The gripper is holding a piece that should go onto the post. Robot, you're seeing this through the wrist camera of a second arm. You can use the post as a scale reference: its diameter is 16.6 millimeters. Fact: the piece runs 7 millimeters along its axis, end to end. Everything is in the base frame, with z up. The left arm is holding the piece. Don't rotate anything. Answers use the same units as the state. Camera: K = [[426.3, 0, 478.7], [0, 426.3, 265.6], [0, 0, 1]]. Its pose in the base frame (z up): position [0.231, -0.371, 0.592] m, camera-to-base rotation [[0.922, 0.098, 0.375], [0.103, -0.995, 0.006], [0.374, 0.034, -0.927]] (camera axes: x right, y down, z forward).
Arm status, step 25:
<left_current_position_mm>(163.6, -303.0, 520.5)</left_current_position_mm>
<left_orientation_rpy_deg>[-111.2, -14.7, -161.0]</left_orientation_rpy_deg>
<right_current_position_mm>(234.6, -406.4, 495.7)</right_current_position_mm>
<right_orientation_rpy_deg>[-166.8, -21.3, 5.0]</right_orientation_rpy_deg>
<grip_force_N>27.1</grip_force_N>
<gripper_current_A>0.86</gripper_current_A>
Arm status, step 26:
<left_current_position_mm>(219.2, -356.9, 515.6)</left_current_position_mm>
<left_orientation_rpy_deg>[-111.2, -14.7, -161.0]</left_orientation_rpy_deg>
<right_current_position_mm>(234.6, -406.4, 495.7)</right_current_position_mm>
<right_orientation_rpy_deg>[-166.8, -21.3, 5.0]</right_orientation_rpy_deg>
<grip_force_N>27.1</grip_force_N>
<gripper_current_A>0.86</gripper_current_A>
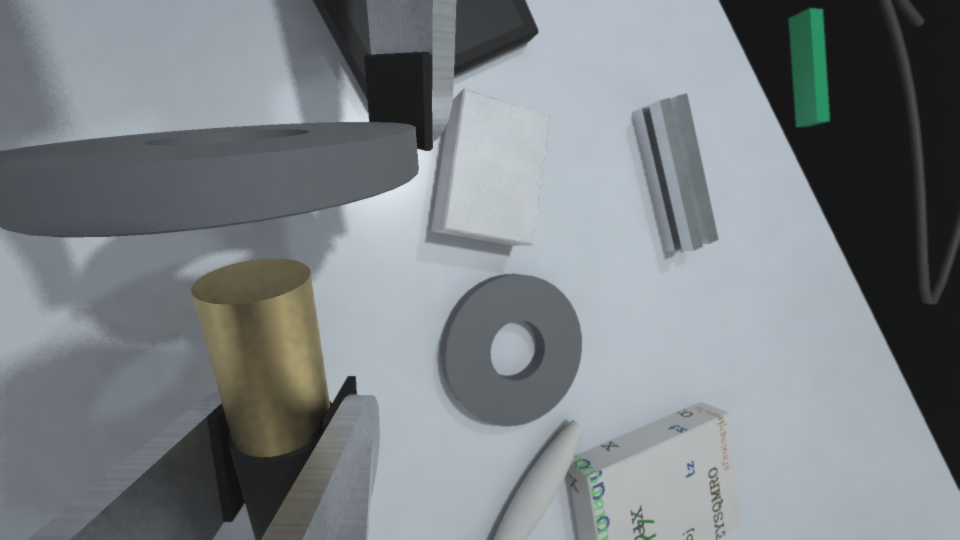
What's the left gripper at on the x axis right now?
219.2

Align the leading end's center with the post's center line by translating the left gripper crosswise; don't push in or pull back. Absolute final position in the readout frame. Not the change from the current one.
(219.3, -359.6, 522.6)
